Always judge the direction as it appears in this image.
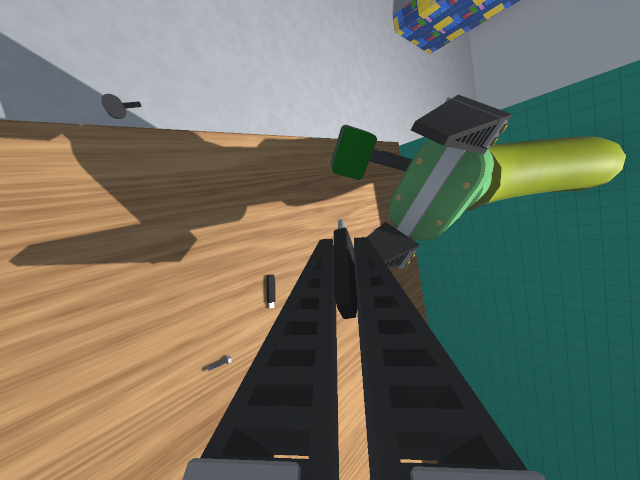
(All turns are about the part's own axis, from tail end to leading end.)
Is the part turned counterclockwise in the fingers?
Yes
